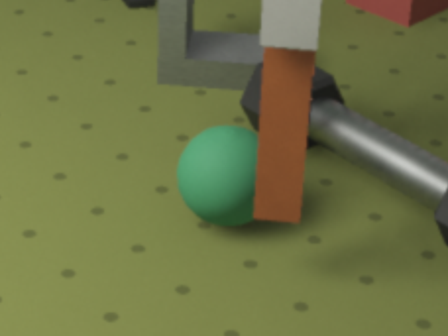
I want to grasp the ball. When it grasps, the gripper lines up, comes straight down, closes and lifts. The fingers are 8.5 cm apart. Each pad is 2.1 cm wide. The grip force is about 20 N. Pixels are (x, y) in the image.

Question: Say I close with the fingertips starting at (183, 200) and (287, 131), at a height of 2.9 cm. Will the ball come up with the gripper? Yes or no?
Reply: Yes
